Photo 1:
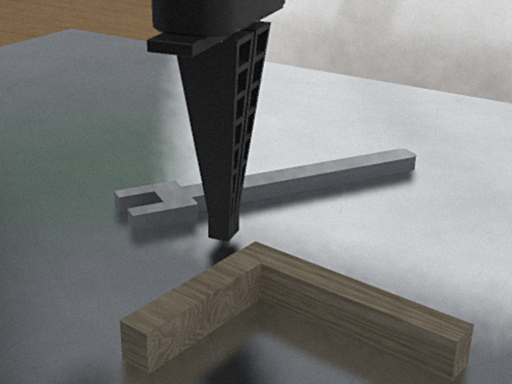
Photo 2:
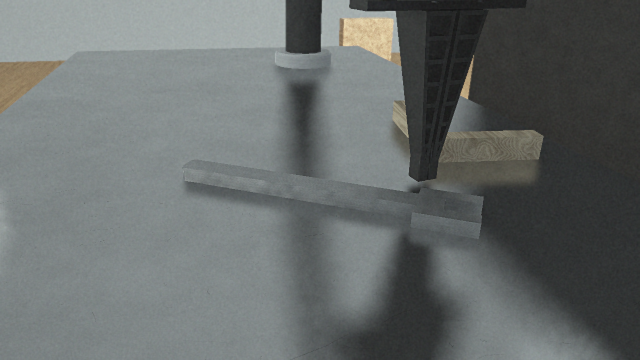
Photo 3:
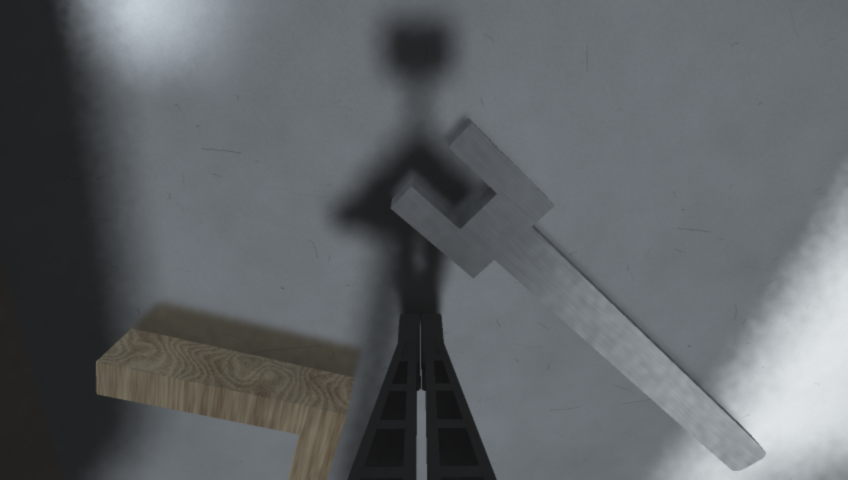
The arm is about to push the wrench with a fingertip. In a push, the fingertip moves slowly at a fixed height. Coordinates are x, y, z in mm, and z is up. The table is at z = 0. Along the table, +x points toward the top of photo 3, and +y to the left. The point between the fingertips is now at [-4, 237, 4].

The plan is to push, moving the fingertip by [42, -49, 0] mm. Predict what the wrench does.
It slides, and turns clockwise by about 15° (seen from above).

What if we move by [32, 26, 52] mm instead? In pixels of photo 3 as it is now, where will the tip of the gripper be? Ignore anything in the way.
[318, 346]

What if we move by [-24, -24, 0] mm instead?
[477, 371]

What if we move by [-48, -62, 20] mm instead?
[571, 450]

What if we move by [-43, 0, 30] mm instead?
[421, 466]

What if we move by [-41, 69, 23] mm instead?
[246, 449]

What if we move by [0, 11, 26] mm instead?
[389, 371]
